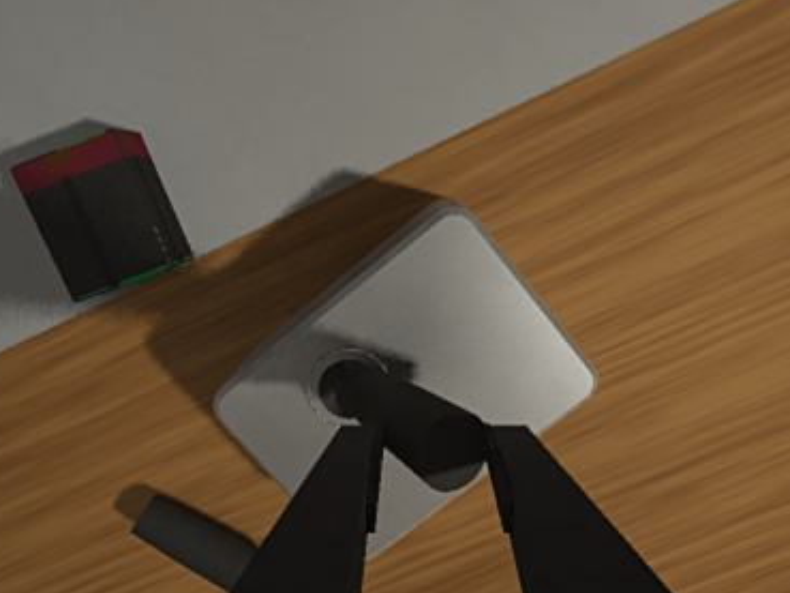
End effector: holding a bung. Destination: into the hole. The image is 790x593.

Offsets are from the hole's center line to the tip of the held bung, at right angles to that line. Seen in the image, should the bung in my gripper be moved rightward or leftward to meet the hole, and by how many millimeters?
Leftward, 5 mm
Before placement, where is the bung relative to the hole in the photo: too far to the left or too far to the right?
It's too far to the right.
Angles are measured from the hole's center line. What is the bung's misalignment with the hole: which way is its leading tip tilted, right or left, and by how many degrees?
Left, 28 degrees
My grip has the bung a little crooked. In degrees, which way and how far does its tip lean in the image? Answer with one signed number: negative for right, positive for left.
28°
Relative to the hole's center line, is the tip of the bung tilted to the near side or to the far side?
far side
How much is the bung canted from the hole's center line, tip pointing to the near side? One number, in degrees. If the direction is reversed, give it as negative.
-9
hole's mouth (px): (349, 389)
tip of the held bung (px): (370, 395)
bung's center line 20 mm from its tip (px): (410, 421)
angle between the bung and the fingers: 29 deg
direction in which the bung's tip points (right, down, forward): [-0.49, -0.15, 0.86]
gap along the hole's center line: 0.003 m
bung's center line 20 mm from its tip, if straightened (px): (364, 428)
